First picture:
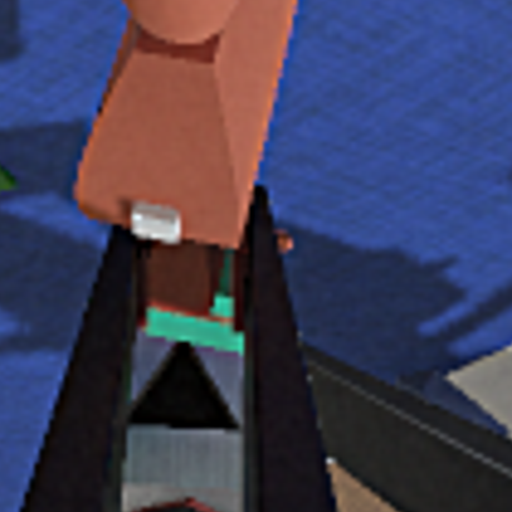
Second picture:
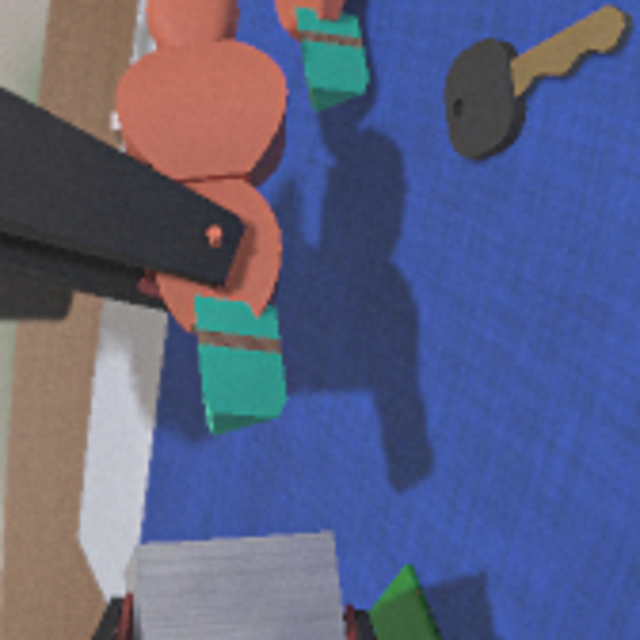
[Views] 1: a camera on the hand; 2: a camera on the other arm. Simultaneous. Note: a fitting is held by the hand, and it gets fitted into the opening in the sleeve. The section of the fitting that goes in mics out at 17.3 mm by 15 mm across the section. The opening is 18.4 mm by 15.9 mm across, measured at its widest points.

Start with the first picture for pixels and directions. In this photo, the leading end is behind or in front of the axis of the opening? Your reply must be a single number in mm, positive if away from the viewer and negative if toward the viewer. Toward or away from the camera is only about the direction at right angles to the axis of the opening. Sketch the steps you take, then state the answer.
The first picture: leading end at (203, 321), opening at (180, 394)
The second picture: leading end at (234, 422), opening at (222, 553)
Let g be the gap along the axis, d the offset away from the first picture's camera, and s the offset to the right in the first picture
s ≈ 3.1 mm
In the first picture it looks 11.7 mm out along the axis: 0.34 g + 0.94 d - 0.02 s = 11.7
In the second picture it looks 23.4 mm out along the axis: 0.99 g - 0.02 d + 0.15 s = 23.4
Solving: g = 23.2 mm, d = 4.1 mm
Final answer: 4.1

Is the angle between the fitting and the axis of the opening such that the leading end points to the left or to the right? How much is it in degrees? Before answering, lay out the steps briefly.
Leading end at (203, 321)
50 mm back along its center line: (197, 161)
If it were straight, that would be at (214, 163)
The difference has a component of 17.1 px to the left
At about 8.08 px/mm, that's 17.1 / 8.08 = 2.1 mm
Its tail end leans asin(2.1 / 50) = 2° that way, so its leading end points to the right
Final answer: Right, 2 degrees

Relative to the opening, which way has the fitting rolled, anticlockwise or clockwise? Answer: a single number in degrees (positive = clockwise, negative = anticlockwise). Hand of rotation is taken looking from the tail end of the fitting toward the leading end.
11
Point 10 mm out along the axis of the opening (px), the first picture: (181, 374)
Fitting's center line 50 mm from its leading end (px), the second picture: (210, 185)
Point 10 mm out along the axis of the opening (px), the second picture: (217, 499)
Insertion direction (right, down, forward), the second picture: [0.10, 0.93, -0.36]
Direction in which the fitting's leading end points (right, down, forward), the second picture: [0.10, 0.91, -0.40]
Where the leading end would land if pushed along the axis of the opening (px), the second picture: (247, 549)
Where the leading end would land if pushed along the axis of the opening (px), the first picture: (200, 374)
